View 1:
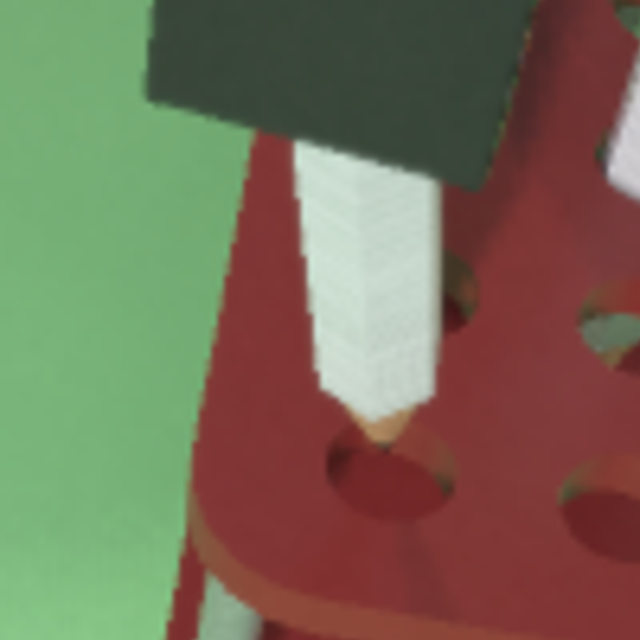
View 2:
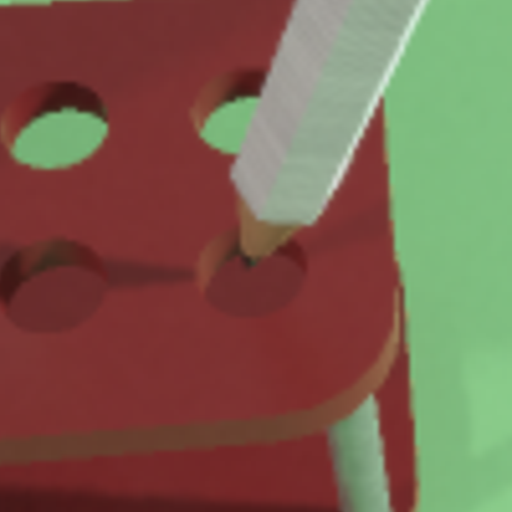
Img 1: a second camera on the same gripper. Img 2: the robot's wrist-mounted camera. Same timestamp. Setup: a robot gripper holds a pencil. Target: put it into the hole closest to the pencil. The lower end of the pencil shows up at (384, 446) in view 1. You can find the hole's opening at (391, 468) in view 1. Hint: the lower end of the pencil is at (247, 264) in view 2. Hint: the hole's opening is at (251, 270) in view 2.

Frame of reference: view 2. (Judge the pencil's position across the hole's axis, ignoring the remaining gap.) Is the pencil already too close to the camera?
Yes
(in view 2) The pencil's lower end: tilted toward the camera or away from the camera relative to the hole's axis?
Away
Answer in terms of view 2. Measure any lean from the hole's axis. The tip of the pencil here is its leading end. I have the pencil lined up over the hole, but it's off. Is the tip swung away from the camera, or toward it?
Away from the camera.
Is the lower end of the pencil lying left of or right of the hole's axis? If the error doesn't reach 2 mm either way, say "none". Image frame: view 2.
none
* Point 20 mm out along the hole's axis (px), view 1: (435, 303)
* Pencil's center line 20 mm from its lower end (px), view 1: (379, 345)
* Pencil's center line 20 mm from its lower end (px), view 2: (291, 164)
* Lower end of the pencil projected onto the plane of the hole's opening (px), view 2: (250, 278)
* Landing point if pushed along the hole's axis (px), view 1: (379, 464)
